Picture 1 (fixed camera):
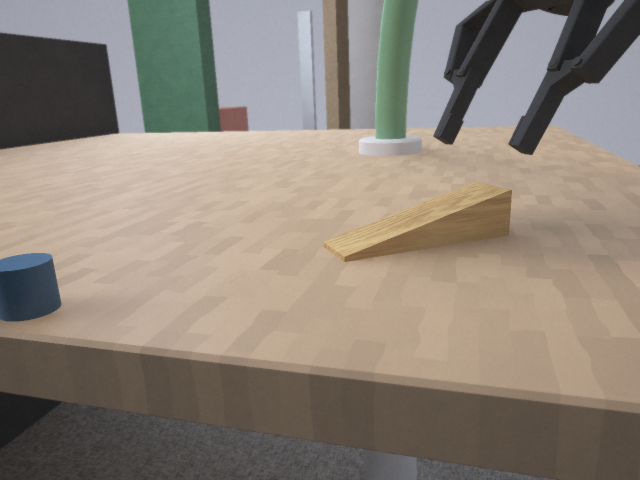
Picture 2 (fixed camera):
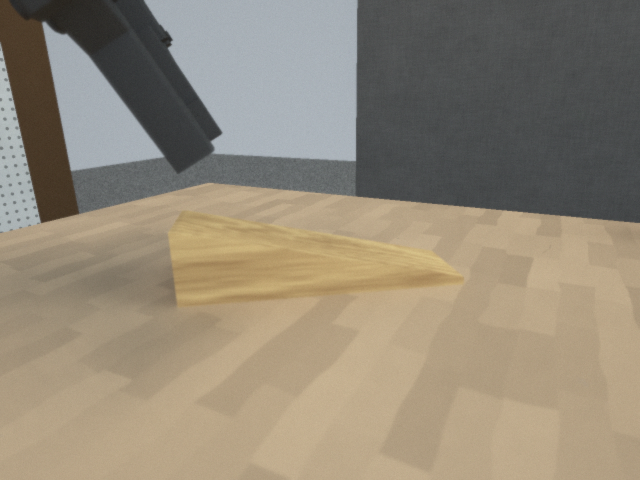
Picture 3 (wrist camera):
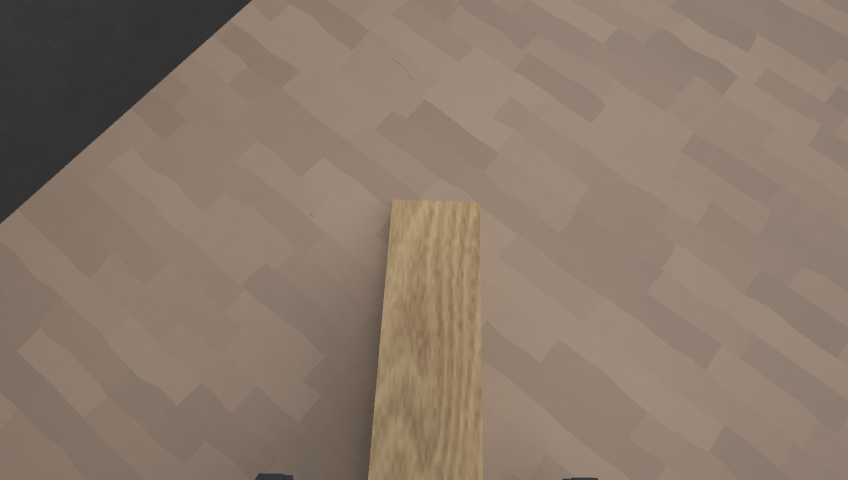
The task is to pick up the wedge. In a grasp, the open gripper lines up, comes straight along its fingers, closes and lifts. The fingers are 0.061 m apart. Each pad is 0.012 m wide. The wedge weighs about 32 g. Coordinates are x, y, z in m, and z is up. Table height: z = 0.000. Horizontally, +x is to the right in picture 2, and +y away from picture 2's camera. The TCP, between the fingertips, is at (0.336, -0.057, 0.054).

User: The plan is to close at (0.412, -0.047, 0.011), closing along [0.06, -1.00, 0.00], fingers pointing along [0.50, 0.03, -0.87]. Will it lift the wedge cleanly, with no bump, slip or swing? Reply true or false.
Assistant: false
